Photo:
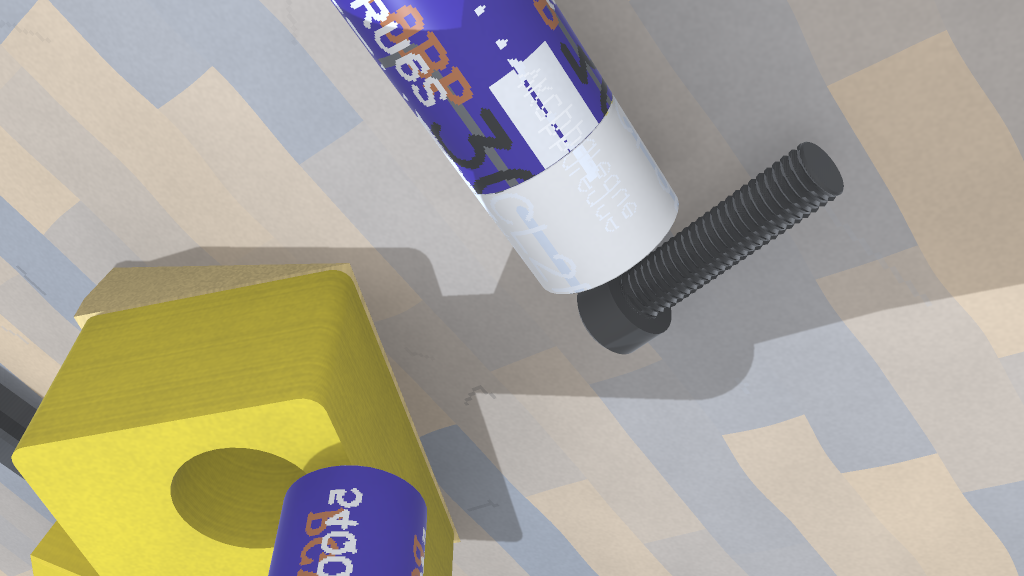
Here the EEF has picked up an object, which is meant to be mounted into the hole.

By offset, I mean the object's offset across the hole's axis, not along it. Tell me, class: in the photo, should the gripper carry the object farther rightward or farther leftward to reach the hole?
It should carry it farther leftward.

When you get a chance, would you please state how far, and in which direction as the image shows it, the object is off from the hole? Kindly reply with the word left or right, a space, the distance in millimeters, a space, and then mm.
right 15.9 mm

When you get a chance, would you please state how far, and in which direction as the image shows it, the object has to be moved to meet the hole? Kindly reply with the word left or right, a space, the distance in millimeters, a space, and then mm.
left 15.9 mm

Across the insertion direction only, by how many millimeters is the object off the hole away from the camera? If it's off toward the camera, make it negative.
-6.0 mm

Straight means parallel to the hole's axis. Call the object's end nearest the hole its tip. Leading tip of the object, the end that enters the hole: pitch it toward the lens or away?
Away
